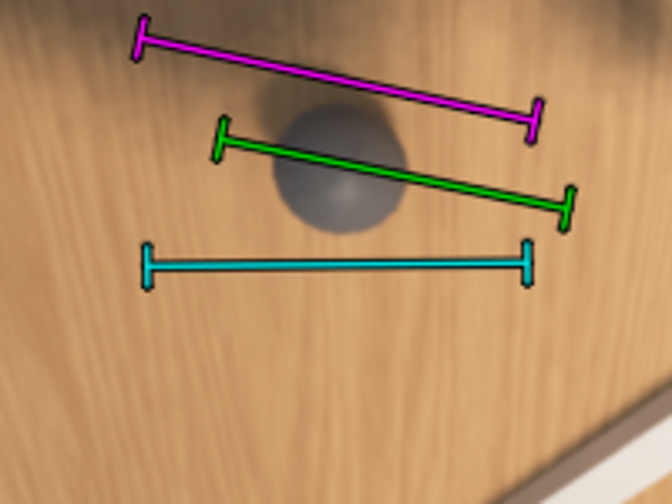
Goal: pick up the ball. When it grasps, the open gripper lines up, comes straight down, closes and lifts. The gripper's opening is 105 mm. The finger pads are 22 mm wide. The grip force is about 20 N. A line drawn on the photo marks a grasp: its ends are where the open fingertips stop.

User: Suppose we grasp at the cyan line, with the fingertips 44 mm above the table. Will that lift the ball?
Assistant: No
